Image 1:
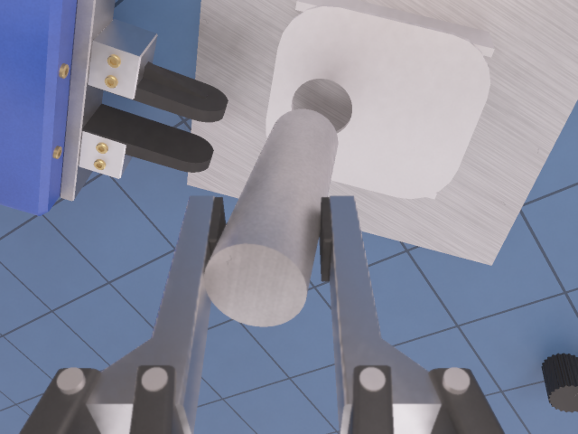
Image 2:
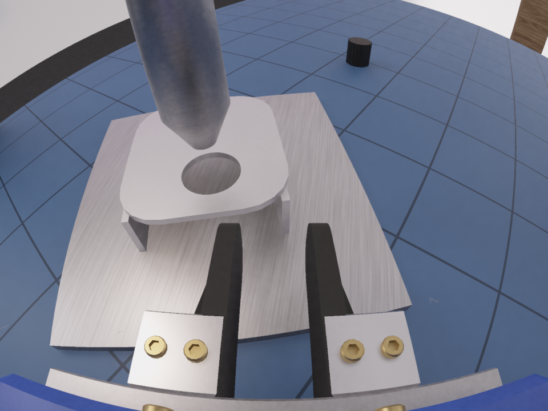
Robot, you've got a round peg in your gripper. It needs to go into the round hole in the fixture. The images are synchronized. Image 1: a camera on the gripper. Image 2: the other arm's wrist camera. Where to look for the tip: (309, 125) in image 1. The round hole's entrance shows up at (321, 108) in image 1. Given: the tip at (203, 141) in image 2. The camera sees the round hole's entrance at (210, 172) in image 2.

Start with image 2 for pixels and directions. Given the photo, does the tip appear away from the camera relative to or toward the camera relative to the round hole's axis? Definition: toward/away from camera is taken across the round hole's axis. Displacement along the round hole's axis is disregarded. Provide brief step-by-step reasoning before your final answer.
Image 2: tip at (203, 141), round hole at (210, 172)
Image 1: tip at (309, 125), round hole at (321, 108)
Let g be the gap along the axis, d the offset away from image 2's camera, and s the offset to the right in image 2
s ≈ -0.1 mm
In image 2 it looks 10.8 mm out along the axis: 0.74 g + 0.67 d = 10.8
In image 1 it looks -1.9 mm across the axis (right is positive): 0.96 d + 0.27 s = -1.9
Solving: g = 16.4 mm, d = -2.0 mm
So: Toward

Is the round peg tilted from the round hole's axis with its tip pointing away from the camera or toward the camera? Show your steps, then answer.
If it were straight, the round peg would be seen about 54° from end-on
It's seen about 56° from end-on
Its back end leans 56 - 54 = 2° away from the camera, so its tip points toward the camera
So: Toward

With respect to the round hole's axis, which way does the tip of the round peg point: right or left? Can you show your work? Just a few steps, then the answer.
Tip at (203, 141)
30 mm back along its center line: (183, 61)
If it were straight, that would be at (188, 61)
The difference has a component of 4.5 px left
At about 3.44 px/mm, that's 4.5 / 3.44 = 1.3 mm
Its back end leans asin(1.3 / 30) = 2° that way, so its tip points right
So: Right

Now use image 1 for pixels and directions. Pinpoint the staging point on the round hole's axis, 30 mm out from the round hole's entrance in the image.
(307, 143)

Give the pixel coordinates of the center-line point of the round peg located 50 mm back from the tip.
(286, 194)

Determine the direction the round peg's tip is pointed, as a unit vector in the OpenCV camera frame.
[0.15, -0.52, 0.84]

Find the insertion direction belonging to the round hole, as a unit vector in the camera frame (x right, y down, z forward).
[0.20, -0.55, 0.81]

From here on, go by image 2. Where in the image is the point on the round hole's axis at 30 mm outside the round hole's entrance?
(196, 105)

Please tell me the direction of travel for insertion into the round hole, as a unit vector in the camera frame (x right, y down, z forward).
[0.02, 0.64, 0.76]

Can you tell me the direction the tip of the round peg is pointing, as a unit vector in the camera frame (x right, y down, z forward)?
[0.07, 0.66, 0.75]

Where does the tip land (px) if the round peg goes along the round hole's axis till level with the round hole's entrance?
(211, 175)

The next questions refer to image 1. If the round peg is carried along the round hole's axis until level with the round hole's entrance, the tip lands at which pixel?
(316, 107)

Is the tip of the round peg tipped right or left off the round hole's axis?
Left
